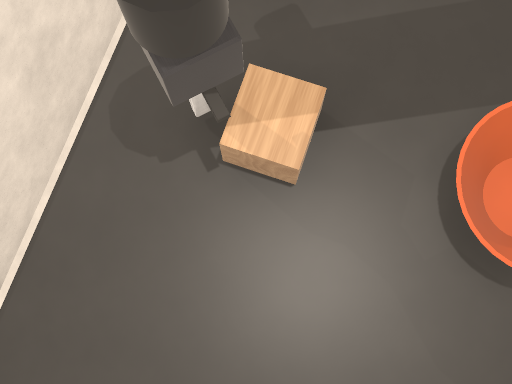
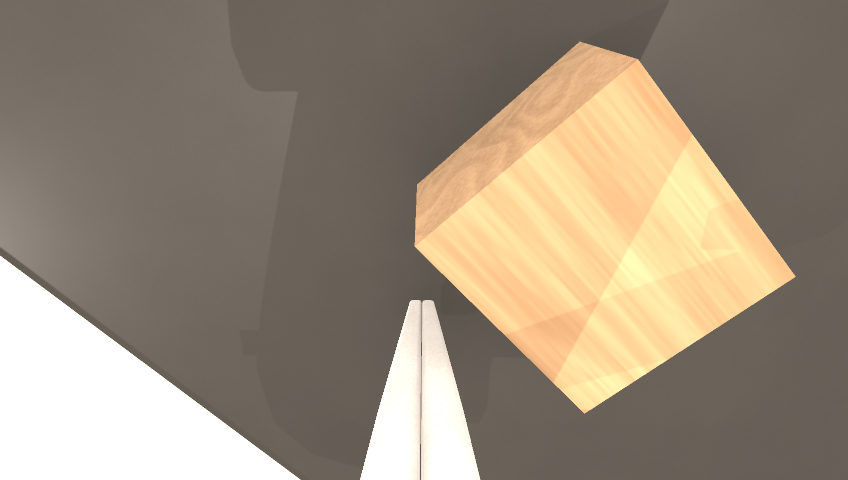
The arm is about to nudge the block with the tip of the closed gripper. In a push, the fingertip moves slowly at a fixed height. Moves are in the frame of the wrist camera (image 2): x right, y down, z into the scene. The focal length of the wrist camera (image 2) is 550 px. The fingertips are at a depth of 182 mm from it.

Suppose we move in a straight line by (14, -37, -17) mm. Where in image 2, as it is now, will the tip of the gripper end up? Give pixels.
(469, 200)

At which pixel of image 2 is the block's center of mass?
(582, 224)

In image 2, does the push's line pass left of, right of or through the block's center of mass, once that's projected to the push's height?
Left of it

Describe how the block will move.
It slides, and turns clockwise by about 25° (seen from above).
